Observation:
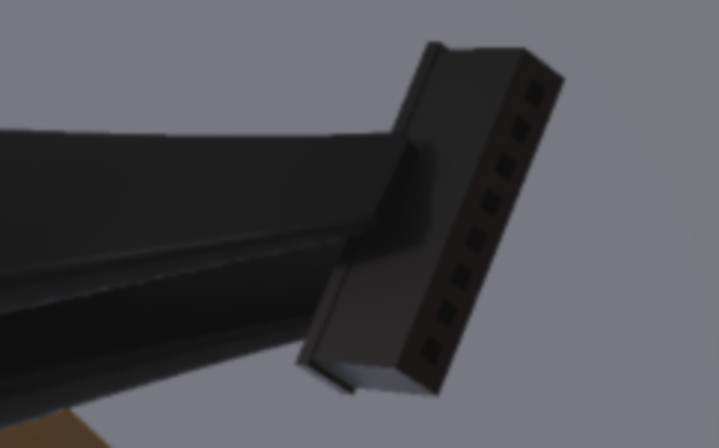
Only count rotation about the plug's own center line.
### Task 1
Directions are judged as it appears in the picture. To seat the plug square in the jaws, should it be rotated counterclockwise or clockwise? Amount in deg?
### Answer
Clockwise, 11.0°
